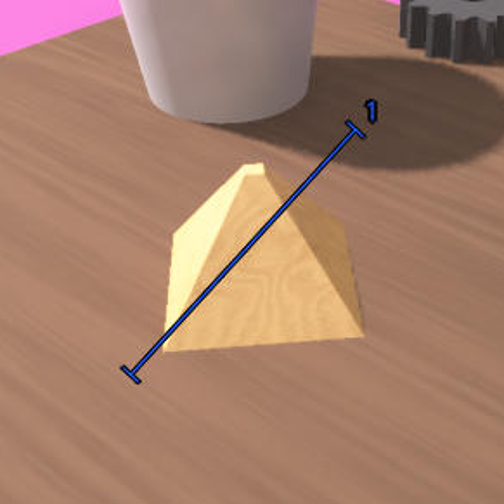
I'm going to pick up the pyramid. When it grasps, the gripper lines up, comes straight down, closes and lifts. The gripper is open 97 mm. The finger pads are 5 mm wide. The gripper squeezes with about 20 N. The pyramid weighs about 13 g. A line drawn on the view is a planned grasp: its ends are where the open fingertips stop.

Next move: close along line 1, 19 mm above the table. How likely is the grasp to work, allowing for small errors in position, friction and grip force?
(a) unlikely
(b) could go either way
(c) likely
a
